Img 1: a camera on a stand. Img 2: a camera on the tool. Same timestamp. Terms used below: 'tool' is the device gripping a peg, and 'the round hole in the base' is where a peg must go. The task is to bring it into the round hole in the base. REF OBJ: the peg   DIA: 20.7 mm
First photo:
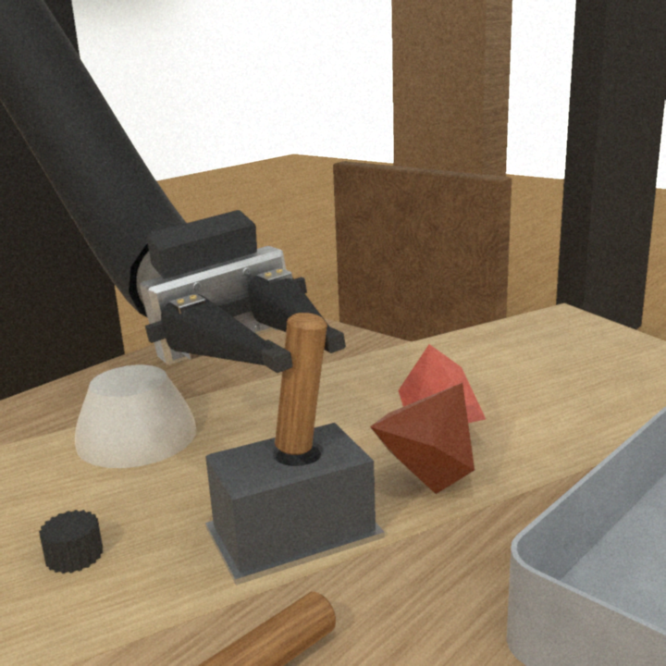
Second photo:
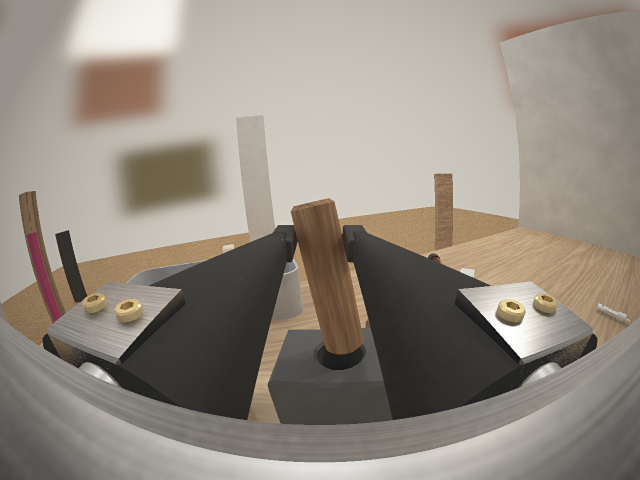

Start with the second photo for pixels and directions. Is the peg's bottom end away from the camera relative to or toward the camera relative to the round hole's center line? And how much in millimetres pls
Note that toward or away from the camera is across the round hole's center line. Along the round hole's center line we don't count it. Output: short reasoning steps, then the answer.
The second photo: tip at (344, 345), round hole at (339, 352)
The first photo: tip at (293, 447), round hole at (298, 452)
Let g be the gap along the axis, d the offset away from the second photo's camera, and s the offset to the right in the second photo
s ≈ 3.1 mm
In the second photo it looks 3.6 mm out along the axis: 0.76 g + 0.65 d - 0.01 s = 3.6
In the first photo it looks 3.2 mm out along the axis: 0.87 g - 0.45 d - 0.2 s = 3.2
Solving: g = 4.5 mm, d = 0.3 mm
Answer: Away, 0.3 mm

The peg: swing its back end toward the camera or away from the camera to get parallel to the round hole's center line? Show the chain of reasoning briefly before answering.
If it were straight, the peg would be seen about 51° from end-on
It's seen about 56° from end-on
Its back end leans 56 - 51 = 5° away from the camera, so its tip points toward the camera
Answer: Toward

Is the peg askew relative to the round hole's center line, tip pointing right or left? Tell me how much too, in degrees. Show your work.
Tip at (344, 345)
50 mm back along its center line: (324, 257)
If it were straight, that would be at (339, 257)
The difference has a component of 15.0 px left
At about 2.17 px/mm, that's 15.0 / 2.17 = 6.9 mm
Its back end leans asin(6.9 / 50) = 8° that way, so its tip points right
Answer: Right, 8°

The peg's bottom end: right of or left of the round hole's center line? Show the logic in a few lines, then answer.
Tip at (344, 345), round hole at (339, 352)
Gap along the axis ≈ 4.5 mm
Pushed straight in, it lands at (345, 351)
Its miss has a component of 5.7 px right
Scale that way ≈ 1.84 px/mm
Offset = 5.7 / 1.84 = 3.1 mm
Answer: Right
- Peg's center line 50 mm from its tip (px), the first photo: (302, 365)
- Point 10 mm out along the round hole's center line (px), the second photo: (338, 338)
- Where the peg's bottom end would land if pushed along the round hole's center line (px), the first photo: (293, 454)
